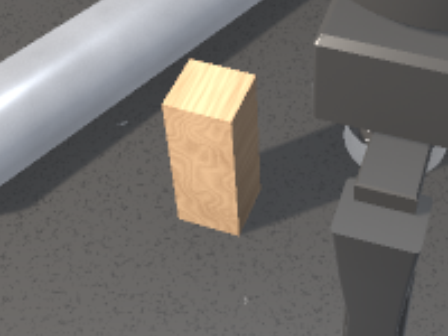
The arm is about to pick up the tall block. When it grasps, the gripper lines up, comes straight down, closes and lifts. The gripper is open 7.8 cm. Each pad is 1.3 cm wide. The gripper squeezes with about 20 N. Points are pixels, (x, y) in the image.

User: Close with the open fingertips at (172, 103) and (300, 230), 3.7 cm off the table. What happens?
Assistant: It's held firmly, and lifts cleanly.
